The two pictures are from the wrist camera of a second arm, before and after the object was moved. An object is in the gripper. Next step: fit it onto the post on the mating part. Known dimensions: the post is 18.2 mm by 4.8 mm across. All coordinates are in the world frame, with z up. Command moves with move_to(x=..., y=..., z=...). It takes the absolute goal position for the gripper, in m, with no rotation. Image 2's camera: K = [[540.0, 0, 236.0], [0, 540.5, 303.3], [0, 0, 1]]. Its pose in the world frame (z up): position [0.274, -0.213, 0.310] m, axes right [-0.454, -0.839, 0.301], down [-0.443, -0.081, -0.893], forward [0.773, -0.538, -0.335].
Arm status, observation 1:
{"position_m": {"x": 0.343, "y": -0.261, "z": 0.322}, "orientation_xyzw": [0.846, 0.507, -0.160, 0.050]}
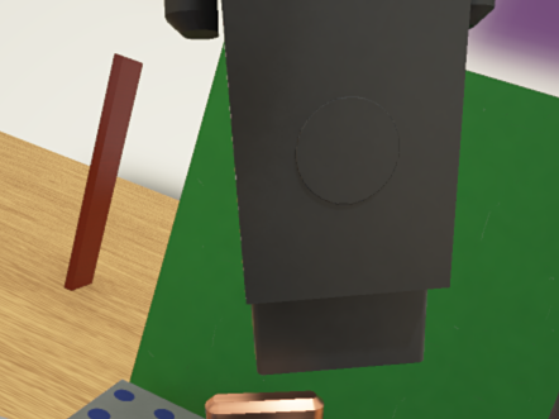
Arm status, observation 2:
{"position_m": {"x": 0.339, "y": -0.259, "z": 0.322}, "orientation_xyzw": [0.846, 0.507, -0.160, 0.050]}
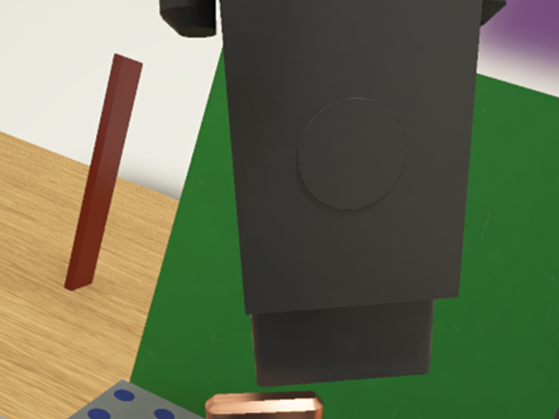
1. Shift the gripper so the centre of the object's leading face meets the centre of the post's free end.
move_to(x=0.336, y=-0.245, z=0.317)

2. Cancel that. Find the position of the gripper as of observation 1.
{"x": 0.343, "y": -0.261, "z": 0.322}

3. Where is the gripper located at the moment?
{"x": 0.339, "y": -0.259, "z": 0.322}
